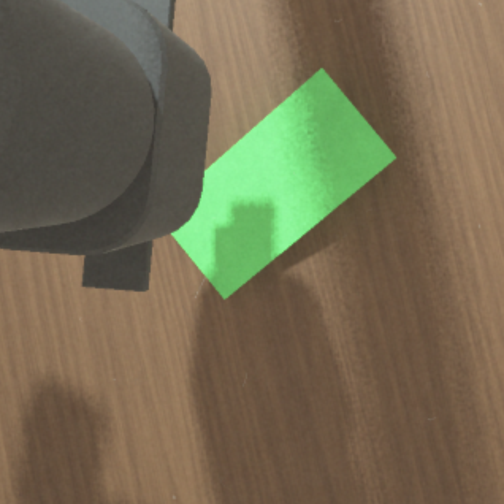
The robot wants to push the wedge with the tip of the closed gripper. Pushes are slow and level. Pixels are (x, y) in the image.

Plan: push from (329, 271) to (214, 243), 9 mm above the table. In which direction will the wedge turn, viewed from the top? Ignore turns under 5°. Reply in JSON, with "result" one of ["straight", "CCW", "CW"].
{"result": "CW"}
